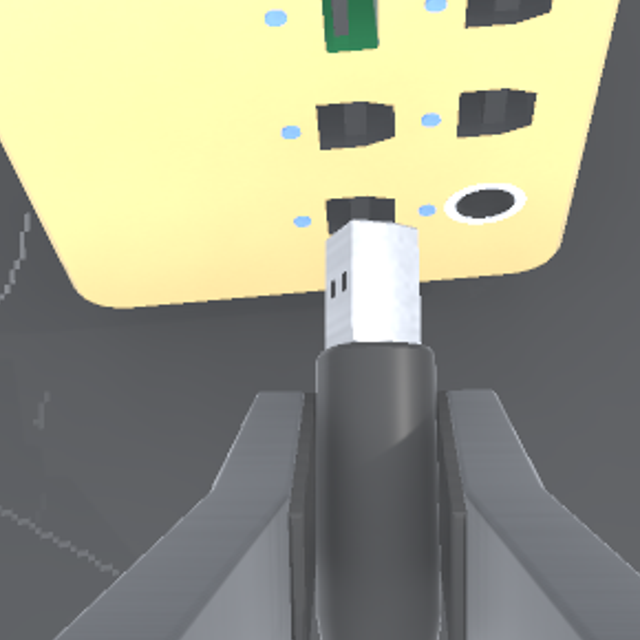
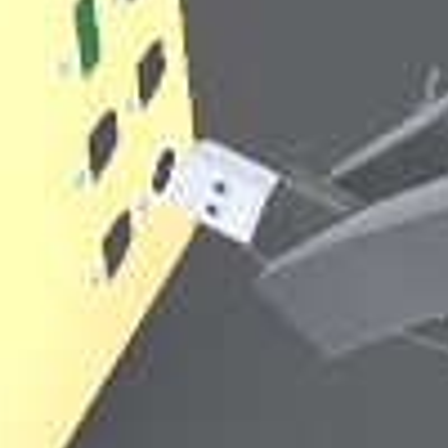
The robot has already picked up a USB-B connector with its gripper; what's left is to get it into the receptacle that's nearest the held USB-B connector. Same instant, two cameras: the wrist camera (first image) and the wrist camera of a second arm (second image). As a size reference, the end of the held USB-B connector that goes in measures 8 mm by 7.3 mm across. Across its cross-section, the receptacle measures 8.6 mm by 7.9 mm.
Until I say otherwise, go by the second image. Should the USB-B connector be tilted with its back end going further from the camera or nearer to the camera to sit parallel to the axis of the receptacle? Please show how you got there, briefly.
If it were straight, the USB-B connector would be seen about 70° from end-on
It's seen about 77° from end-on
Its back end leans 77 - 70 = 7° further from the camera, so its tip points nearer to the camera
Final answer: Nearer

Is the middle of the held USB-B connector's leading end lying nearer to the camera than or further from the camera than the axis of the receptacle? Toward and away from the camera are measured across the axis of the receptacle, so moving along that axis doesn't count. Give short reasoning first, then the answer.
The second image: tip at (189, 167), receptacle at (103, 142)
The first image: tip at (373, 231), receptacle at (356, 125)
Let g be the gap along the axis, d the offset away from the second image's camera, and s the offset downward in the second image
s ≈ 0.3 mm
In the second image it looks 11.4 mm out along the axis: 0.92 g + 0.38 d = 11.4
In the first image it looks 0.6 mm across the axis (right is positive): 0.64 d - 0.77 s = 0.6
Solving: g = 11.9 mm, d = 1.3 mm
Final answer: Further

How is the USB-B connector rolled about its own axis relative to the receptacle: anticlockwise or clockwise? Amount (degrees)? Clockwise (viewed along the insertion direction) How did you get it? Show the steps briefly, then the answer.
Across its tip, its midline runs from (180, 192) to (198, 142)
Matched to the receptacle, that would run from (185, 186) to (193, 147)
So it's rolled about 20° clockwise
Final answer: 20° clockwise

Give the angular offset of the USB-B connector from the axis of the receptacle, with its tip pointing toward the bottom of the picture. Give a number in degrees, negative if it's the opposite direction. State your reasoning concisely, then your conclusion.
Tip at (189, 167)
10 mm back along its center line: (257, 202)
If it were straight, that would be at (260, 186)
The difference has a component of 16.4 px toward the bottom of the picture
At about 7.89 px/mm, that's 16.4 / 7.89 = 2.1 mm
Its back end leans asin(2.1 / 10) = 12° that way, so its tip points toward the top of the picture
Final answer: -12

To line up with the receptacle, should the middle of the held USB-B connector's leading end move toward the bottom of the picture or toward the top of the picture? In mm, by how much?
0.3 mm up
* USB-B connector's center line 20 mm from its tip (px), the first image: (376, 435)
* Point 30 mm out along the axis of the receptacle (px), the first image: (384, 400)
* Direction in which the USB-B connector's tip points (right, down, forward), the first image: [-0.01, -0.96, 0.27]
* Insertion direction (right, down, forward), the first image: [-0.08, -0.87, 0.48]
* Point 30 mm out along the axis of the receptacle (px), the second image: (317, 199)
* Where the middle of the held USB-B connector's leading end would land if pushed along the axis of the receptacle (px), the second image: (106, 145)
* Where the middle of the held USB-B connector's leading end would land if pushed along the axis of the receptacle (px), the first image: (362, 130)
